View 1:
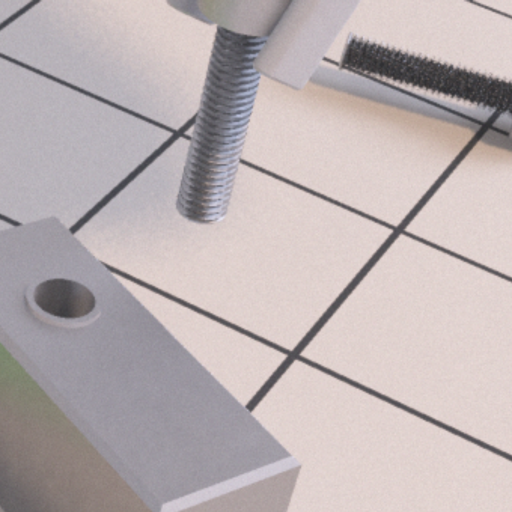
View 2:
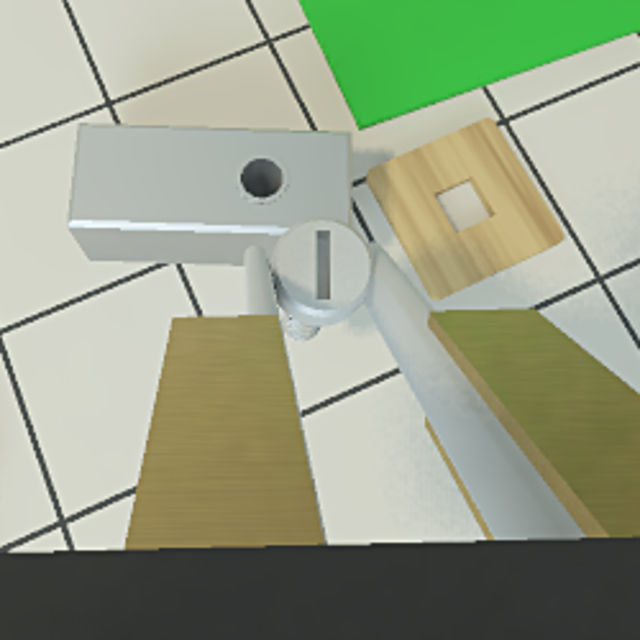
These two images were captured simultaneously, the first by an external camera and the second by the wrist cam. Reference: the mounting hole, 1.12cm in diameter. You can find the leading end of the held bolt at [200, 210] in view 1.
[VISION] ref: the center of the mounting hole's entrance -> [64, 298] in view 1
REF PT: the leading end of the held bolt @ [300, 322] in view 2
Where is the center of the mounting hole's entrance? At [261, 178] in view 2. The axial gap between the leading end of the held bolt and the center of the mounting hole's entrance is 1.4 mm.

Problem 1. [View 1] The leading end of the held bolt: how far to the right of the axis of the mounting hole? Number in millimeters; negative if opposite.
21.0
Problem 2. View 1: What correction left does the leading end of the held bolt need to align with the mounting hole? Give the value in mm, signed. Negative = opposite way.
21.0
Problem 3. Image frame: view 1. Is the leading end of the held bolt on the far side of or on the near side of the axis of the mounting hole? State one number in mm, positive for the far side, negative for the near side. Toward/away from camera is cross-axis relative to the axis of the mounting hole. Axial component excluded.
33.9
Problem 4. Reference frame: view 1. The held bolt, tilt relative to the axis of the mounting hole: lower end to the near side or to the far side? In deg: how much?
0°
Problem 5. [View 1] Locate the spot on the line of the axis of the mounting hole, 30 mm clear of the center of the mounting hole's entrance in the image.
[91, 159]
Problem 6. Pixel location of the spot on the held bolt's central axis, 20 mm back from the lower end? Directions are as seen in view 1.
[222, 122]
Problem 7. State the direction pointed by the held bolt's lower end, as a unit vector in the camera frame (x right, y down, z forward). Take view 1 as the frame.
[-0.12, 0.76, 0.64]
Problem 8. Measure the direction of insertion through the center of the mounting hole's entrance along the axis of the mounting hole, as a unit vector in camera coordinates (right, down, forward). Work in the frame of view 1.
[-0.12, 0.76, 0.64]
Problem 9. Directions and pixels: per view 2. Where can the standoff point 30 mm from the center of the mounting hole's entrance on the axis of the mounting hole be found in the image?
[265, 129]
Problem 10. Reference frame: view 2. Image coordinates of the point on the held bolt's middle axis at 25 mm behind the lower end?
[309, 299]
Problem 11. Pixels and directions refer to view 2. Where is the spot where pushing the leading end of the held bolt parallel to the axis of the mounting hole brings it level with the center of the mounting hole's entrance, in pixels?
[300, 323]
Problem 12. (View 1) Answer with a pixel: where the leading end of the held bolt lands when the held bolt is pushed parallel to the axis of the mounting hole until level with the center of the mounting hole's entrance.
[199, 216]
